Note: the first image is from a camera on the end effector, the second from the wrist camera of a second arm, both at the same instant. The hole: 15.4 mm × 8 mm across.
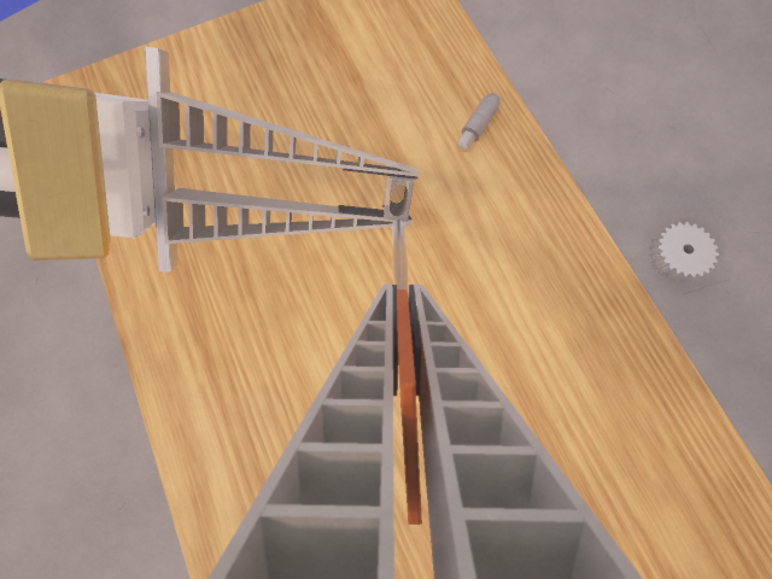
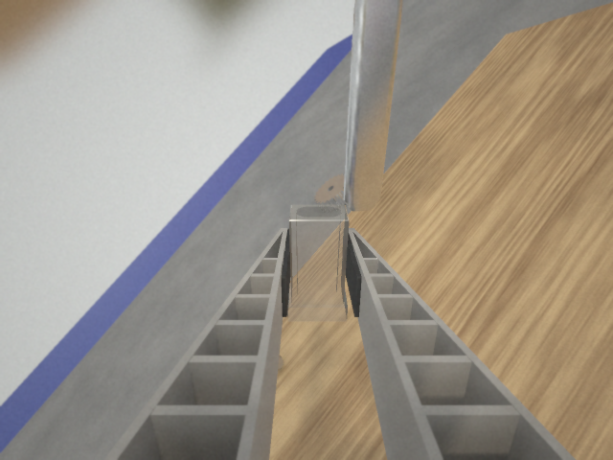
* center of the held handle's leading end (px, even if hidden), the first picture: (398, 230)
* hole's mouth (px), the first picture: (398, 200)
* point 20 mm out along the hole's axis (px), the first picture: (399, 208)
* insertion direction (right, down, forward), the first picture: [0.01, -0.37, 0.93]
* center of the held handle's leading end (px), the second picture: (361, 208)
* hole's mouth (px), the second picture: (318, 211)
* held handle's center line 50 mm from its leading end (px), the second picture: (375, 44)
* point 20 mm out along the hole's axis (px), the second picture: (319, 154)
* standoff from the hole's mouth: 0 mm
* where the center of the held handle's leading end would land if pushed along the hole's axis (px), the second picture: (361, 209)
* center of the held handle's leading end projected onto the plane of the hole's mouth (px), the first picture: (398, 230)

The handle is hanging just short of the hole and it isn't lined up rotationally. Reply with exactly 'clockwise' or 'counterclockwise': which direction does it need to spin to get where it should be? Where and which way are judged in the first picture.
clockwise

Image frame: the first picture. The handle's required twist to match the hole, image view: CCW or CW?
CW

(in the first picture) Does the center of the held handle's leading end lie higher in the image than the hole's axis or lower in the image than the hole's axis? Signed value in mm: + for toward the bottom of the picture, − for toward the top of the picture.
15

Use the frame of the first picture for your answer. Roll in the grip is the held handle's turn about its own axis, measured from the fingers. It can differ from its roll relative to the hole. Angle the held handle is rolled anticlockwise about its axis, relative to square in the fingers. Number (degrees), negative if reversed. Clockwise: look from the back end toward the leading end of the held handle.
4

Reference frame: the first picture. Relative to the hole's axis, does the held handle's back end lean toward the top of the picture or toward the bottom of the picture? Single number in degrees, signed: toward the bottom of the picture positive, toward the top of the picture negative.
0

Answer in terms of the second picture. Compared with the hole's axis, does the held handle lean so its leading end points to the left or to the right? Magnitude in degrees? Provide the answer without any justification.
0 degrees
